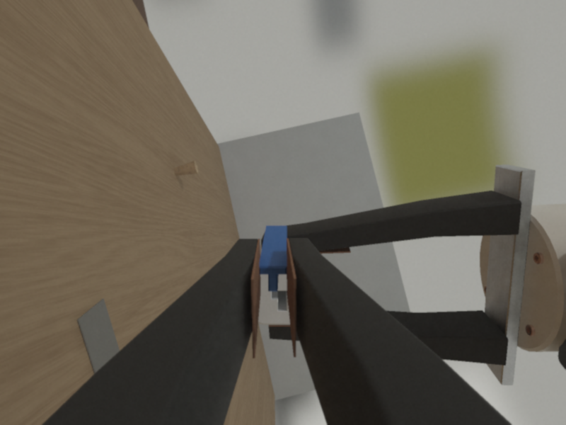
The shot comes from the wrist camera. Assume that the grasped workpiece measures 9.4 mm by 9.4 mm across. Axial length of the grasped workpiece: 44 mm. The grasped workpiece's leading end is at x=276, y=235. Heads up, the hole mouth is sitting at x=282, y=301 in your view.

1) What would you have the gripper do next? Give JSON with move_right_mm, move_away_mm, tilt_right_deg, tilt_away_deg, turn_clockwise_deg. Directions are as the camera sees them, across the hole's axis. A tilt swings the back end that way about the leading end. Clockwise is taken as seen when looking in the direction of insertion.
{"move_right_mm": 1.2, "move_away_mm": 34.2, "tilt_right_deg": 2, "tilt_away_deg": -2, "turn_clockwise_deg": 1}

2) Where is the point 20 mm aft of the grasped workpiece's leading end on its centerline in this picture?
x=275, y=252

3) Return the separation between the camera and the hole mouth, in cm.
17.3 cm

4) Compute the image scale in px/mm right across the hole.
2.1

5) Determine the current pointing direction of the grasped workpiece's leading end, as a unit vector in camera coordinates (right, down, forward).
[0.01, -0.28, 0.96]

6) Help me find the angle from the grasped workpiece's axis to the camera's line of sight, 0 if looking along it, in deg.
20

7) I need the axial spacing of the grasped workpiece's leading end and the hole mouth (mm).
1.6

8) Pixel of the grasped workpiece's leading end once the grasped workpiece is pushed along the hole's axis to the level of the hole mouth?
x=276, y=234

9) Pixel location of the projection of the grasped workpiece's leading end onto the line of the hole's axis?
x=282, y=302
